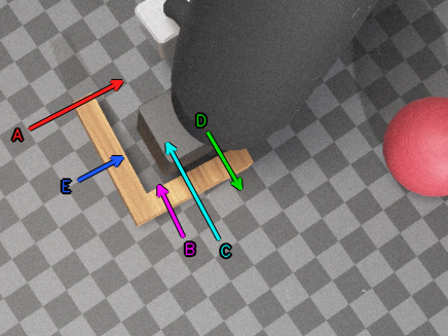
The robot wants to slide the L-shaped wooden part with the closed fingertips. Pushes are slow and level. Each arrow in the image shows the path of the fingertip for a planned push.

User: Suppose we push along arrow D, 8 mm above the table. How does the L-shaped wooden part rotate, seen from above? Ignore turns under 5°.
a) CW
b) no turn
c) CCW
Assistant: a
